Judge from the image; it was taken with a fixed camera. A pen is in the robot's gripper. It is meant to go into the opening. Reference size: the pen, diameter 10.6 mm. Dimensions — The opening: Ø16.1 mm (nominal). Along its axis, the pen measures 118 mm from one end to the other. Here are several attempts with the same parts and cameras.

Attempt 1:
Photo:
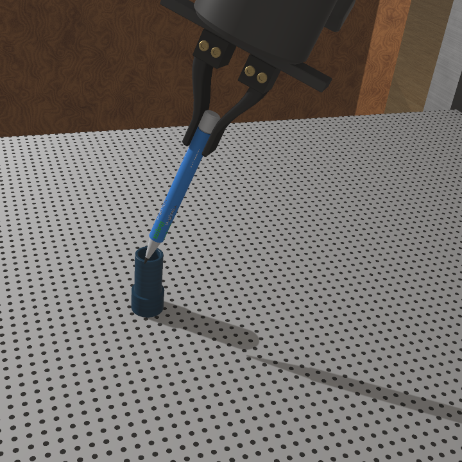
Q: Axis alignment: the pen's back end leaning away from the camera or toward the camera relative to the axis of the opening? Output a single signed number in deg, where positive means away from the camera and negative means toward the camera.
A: 1
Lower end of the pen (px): (144, 263)
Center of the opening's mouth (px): (149, 253)
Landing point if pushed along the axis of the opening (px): (144, 265)

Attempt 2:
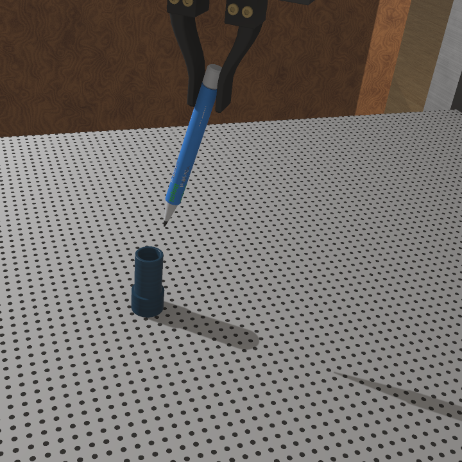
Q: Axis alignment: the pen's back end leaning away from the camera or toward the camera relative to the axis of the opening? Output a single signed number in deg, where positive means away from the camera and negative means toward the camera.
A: -4
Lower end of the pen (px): (164, 226)
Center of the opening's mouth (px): (149, 253)
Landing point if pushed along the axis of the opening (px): (162, 260)

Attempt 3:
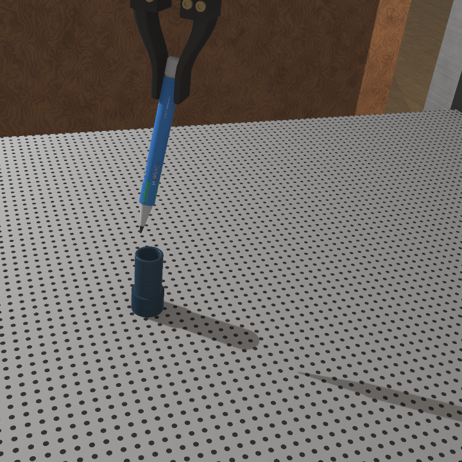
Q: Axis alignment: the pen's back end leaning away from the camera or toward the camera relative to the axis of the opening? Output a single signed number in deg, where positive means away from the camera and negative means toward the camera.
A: 9
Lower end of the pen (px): (140, 232)
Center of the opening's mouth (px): (149, 253)
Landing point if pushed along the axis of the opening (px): (139, 262)

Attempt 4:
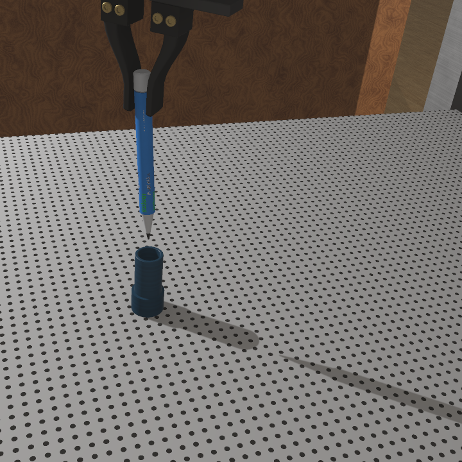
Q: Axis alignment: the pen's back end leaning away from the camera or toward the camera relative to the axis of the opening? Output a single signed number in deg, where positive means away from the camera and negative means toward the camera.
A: 2
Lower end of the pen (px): (148, 239)
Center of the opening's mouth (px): (149, 253)
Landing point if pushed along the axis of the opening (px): (147, 256)

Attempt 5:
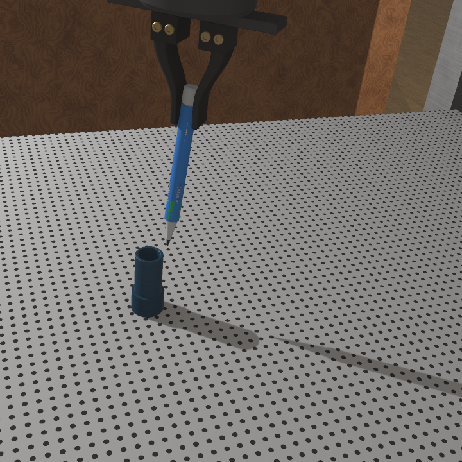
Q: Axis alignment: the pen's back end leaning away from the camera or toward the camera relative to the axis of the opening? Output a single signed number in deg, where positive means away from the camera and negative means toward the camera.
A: 3
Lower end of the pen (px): (167, 245)
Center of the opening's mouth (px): (149, 253)
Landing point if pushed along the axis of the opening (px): (167, 250)
